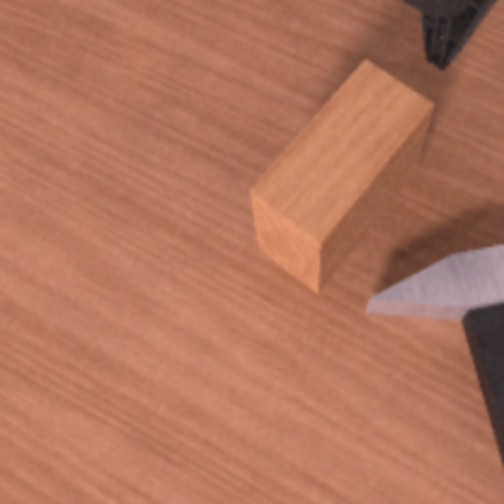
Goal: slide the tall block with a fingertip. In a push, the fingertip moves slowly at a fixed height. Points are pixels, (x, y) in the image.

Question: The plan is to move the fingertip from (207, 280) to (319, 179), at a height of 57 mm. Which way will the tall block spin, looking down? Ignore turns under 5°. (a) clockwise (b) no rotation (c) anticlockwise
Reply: b
